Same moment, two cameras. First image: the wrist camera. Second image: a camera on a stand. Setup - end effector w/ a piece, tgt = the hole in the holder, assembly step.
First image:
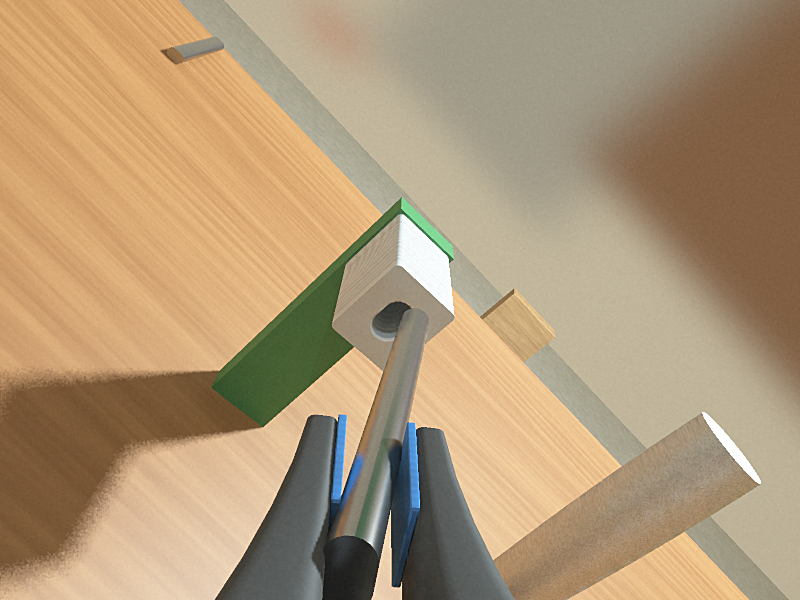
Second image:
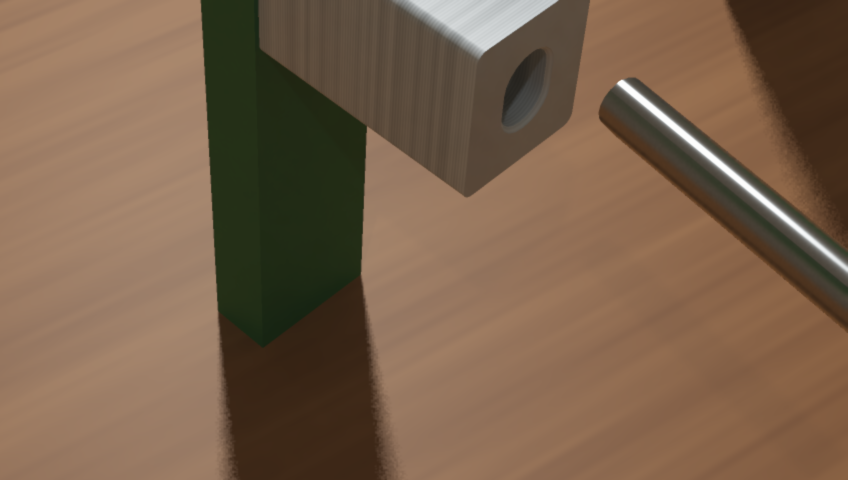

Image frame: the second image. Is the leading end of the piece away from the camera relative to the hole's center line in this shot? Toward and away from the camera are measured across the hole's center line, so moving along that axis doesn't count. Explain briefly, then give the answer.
The second image: tip at (626, 107), hole at (527, 90)
The first image: tip at (413, 329), hole at (392, 321)
Let g be the gap along the axis, d the offset away from the second image's camera, and s the offset downward in the second image
s ≈ -4.5 mm
In the second image it looks 9.9 mm out along the axis: 0.9 g + 0.43 d + 0.01 s = 9.9
In the first image it looks 1.5 mm out along the axis: 0.47 g + 0.88 d = 1.5
Solving: g = 13.7 mm, d = -5.6 mm
So: no

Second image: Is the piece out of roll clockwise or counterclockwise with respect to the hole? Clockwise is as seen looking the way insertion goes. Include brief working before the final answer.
Across its tip, its midline runs from (607, 128) to (645, 86)
Matched to the hole, that would run from (604, 118) to (647, 96)
So it's rolled about 36° counterclockwise
So: counterclockwise

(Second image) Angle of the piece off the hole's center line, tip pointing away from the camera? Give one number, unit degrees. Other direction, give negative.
9

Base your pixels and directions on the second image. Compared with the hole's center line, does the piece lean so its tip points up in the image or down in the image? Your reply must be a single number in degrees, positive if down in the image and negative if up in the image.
-5

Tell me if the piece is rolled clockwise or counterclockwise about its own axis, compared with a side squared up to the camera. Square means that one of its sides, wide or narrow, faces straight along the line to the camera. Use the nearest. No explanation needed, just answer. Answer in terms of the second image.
clockwise
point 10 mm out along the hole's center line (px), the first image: (391, 342)
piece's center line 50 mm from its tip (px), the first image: (383, 442)
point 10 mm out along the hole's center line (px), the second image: (594, 135)
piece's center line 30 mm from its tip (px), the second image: (825, 273)
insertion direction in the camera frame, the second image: [-0.72, -0.54, 0.43]
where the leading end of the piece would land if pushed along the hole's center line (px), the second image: (531, 45)
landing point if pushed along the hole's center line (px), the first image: (413, 301)

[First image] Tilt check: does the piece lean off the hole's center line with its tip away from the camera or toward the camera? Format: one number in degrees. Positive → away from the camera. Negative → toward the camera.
10

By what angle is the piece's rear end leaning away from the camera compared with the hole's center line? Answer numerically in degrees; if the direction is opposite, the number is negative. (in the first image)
-10
